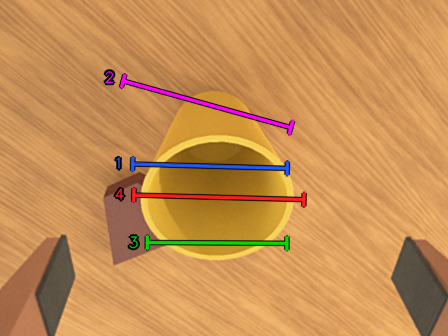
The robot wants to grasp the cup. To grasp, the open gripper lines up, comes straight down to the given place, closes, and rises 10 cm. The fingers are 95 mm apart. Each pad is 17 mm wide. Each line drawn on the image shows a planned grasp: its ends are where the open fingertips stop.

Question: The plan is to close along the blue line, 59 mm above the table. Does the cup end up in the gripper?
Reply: Yes.
